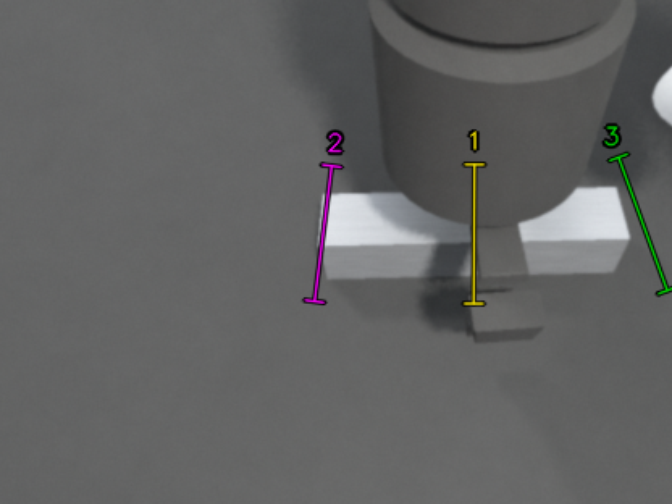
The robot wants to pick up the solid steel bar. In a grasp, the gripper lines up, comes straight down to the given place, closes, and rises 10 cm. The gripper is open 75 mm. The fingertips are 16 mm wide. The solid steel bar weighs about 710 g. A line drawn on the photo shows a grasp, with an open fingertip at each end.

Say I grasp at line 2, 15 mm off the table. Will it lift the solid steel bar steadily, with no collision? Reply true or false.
false
